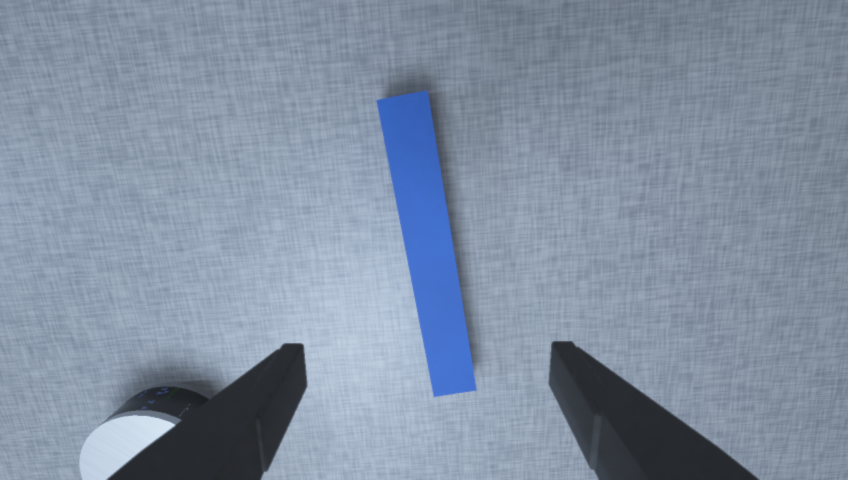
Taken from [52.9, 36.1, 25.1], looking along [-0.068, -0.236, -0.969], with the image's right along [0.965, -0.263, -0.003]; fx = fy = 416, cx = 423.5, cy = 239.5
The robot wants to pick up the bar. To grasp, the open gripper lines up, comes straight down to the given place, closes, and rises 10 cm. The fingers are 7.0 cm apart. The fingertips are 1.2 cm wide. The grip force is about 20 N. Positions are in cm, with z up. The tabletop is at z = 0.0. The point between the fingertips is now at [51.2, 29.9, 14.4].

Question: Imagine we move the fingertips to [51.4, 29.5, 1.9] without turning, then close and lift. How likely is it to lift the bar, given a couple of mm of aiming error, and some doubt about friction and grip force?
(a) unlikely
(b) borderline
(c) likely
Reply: b

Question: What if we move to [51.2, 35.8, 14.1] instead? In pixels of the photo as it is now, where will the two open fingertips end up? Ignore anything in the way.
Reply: [235, 163] and [502, 160]
